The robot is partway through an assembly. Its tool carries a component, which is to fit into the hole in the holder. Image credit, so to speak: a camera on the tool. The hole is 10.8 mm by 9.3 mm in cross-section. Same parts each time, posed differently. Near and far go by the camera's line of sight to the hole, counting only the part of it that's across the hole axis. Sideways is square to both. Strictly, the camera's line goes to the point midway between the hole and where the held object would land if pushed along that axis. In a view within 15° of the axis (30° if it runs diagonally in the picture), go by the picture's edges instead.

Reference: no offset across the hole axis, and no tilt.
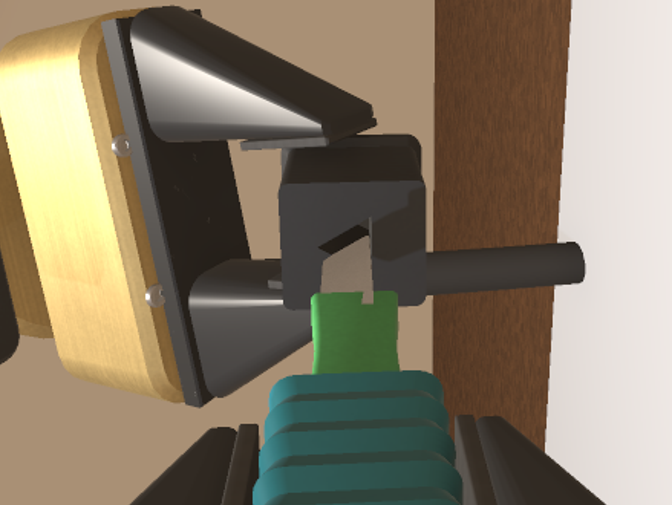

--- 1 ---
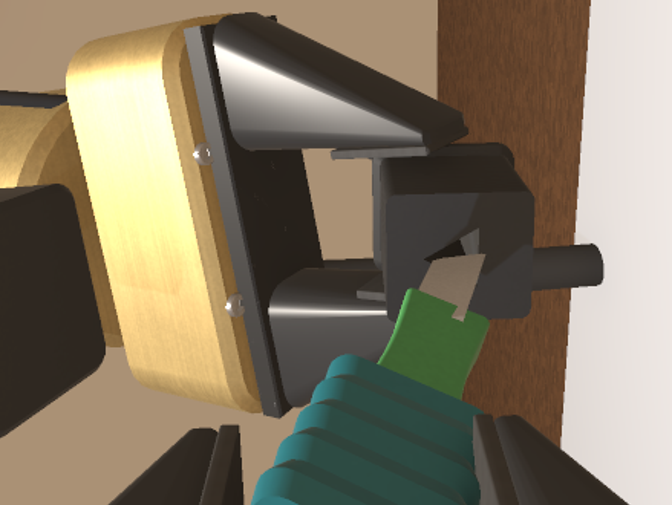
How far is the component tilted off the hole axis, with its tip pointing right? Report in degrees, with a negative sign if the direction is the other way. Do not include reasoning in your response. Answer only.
17
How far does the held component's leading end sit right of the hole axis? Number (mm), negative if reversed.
0.2
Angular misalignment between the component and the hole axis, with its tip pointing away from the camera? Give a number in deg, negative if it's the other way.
8

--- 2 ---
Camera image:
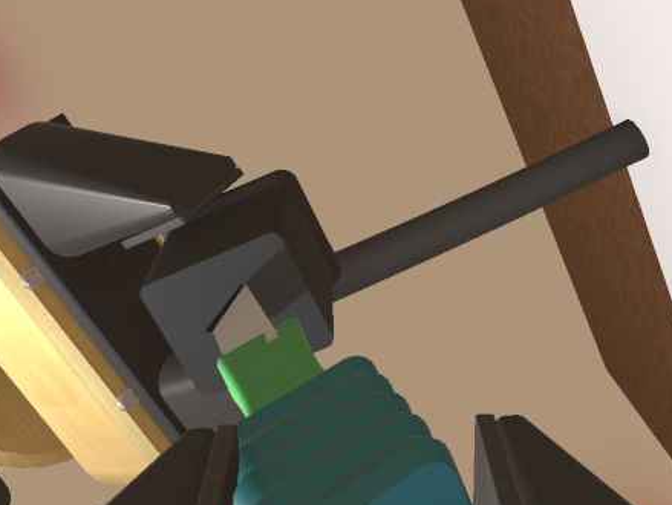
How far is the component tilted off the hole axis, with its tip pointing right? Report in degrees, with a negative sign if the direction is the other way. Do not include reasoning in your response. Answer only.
-15
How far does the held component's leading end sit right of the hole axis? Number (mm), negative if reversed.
0.0
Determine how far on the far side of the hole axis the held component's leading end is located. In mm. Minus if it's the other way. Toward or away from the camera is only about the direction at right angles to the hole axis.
-1.8
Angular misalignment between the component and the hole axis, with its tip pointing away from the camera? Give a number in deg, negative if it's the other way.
16

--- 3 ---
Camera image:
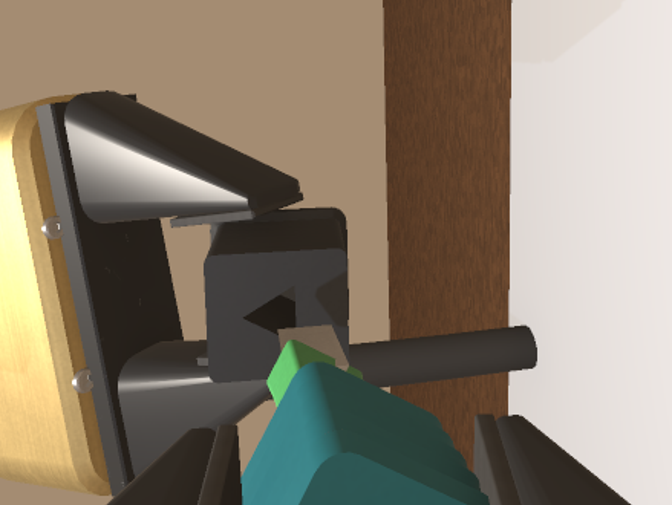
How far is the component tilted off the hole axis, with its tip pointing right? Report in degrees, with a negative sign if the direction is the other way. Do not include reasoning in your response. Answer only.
-4
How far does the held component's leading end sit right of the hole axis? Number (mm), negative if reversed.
4.5
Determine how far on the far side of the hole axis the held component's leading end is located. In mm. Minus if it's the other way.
0.7
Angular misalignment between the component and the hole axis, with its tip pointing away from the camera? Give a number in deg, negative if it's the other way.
8

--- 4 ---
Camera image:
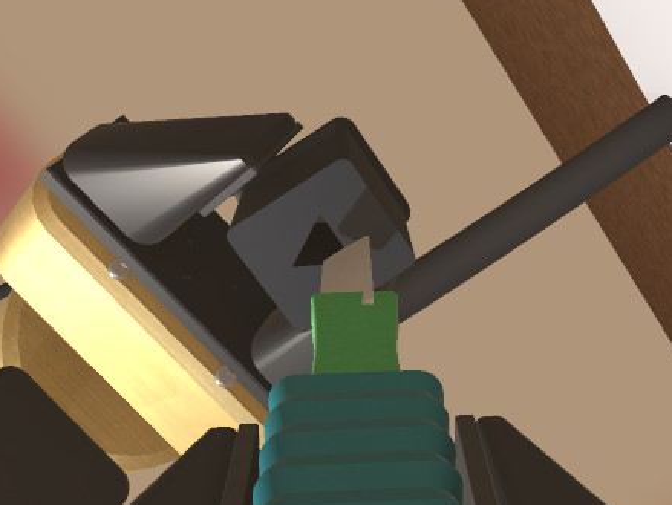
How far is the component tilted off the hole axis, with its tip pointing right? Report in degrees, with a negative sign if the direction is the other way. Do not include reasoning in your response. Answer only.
1
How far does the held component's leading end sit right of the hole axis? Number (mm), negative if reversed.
5.2
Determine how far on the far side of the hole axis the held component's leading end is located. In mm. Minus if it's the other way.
-0.3
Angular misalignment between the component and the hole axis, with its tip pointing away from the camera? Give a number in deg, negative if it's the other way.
-1

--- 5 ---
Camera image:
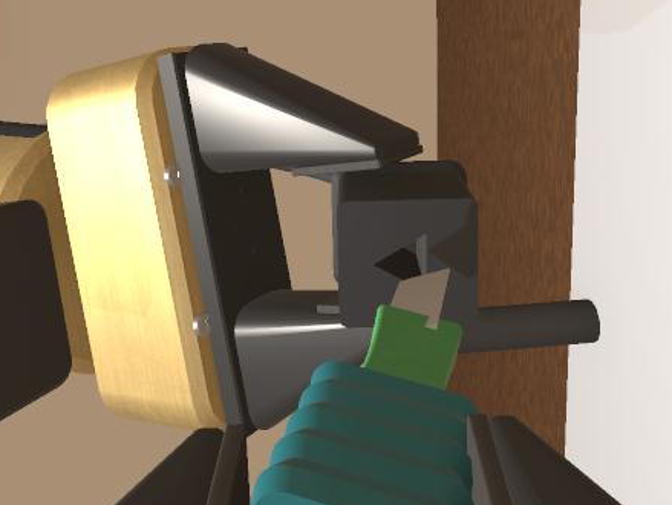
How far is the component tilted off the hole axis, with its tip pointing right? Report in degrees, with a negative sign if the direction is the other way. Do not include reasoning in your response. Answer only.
12
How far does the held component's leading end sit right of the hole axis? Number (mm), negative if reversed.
2.8
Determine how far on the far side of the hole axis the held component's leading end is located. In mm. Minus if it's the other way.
1.5
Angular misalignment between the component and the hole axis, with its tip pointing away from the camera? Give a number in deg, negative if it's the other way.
3

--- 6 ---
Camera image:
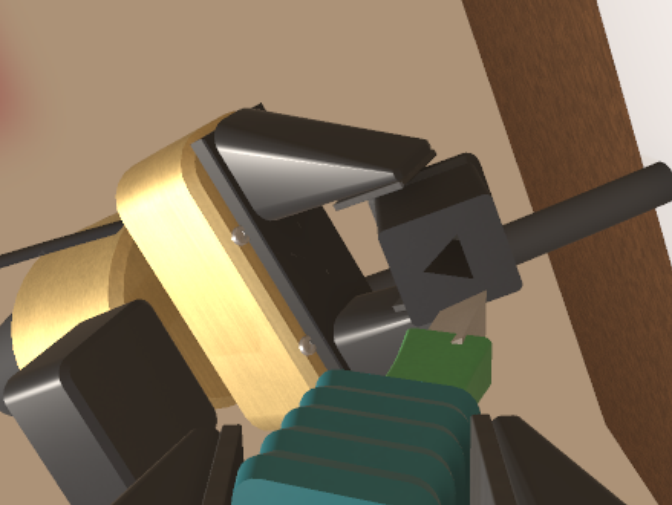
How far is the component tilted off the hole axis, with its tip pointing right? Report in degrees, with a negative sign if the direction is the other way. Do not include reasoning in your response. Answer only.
16
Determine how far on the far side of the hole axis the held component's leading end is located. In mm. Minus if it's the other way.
-5.6
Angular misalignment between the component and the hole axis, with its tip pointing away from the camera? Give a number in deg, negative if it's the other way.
16

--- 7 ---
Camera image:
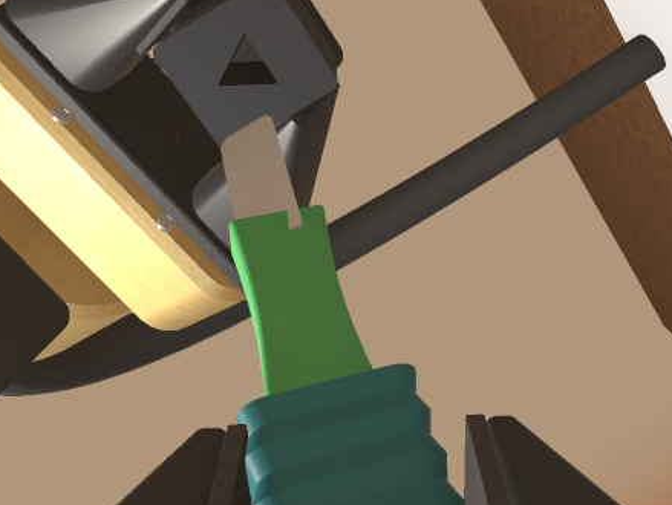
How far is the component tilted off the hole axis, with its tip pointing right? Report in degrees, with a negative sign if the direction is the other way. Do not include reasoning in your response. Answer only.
-21
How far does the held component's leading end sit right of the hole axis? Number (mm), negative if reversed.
4.6
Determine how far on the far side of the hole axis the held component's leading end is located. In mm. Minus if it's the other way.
3.3
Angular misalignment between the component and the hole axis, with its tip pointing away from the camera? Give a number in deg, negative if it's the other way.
-17
